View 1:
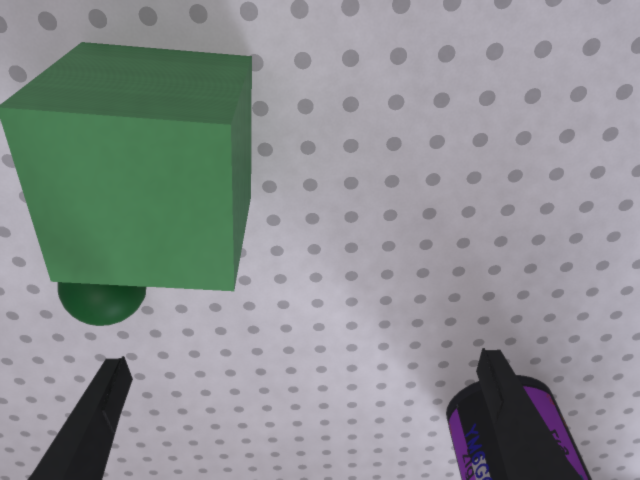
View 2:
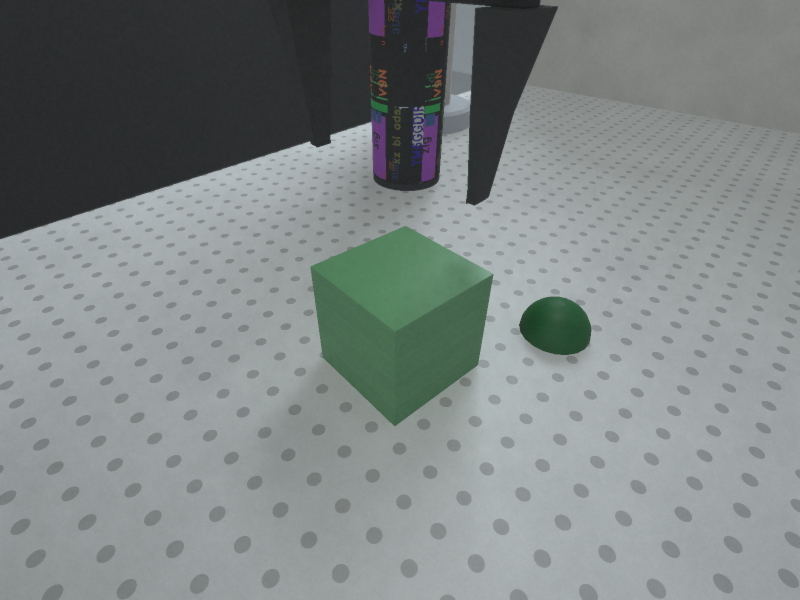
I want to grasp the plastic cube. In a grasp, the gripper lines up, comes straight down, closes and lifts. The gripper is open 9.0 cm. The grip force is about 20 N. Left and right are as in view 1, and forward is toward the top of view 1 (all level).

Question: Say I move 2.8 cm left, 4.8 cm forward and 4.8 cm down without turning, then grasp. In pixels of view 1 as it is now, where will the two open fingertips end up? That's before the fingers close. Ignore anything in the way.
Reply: (38, 116) and (363, 110)

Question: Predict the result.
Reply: It's held firmly, and lifts cleanly.
